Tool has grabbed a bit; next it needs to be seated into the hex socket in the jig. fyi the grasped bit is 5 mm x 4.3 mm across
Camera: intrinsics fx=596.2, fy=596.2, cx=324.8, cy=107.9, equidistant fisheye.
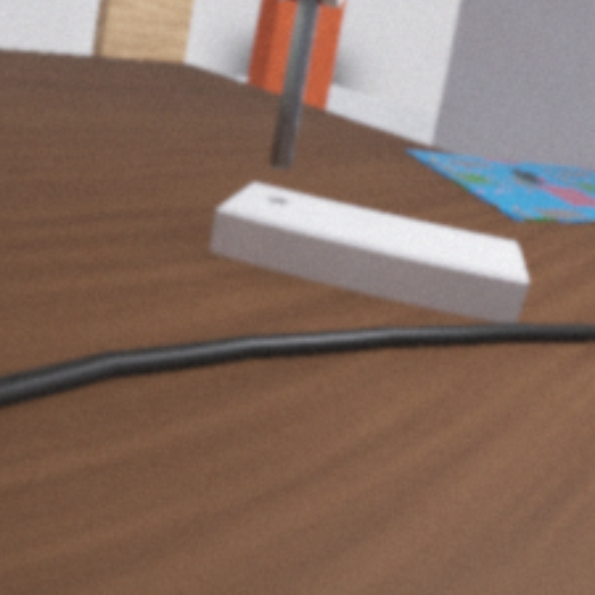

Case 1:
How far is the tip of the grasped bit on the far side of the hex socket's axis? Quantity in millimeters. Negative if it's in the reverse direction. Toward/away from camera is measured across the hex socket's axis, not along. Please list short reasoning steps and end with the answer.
Lower end at [280, 167], hex socket at [276, 200]
Gap along the axis ≈ 7.4 mm
Pushed straight in, it lands at [274, 199]
Its miss has a component of 0.2 px to the far side
Scale that way ≈ 1.42 px/mm
Offset = 0.2 / 1.42 = 0.1 mm
Answer: +0.1
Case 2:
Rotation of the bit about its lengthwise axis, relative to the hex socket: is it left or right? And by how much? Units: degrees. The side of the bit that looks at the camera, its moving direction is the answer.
Unclear from this view: probably between 39° left and 13° right. I'd look again from closer, or from another side.
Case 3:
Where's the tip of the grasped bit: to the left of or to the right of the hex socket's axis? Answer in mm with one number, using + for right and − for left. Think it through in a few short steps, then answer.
Lower end at [280, 167], hex socket at [276, 200]
Gap along the axis ≈ 7.4 mm
Pushed straight in, it lands at [274, 199]
Its miss has a component of 2.5 px left
Scale that way ≈ 4.65 px/mm
Offset = 2.5 / 4.65 = 0.5 mm
Answer: -0.5
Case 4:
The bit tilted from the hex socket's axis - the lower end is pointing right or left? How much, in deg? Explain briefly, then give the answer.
Lower end at [280, 167]
30 mm back along its center line: [304, 26]
If it were straight, that would be at [305, 26]
The difference has a component of 0.3 px left
At about 4.84 px/mm, that's 0.3 / 4.84 = 0.1 mm
Its rear end leans asin(0.1 / 30) = 0° that way
Answer: 0°
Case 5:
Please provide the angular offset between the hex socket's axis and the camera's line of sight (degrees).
72°
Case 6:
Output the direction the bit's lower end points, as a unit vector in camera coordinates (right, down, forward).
[-0.18, 0.98, 0.11]
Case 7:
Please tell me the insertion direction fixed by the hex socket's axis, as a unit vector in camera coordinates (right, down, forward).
[-0.18, 0.97, 0.14]
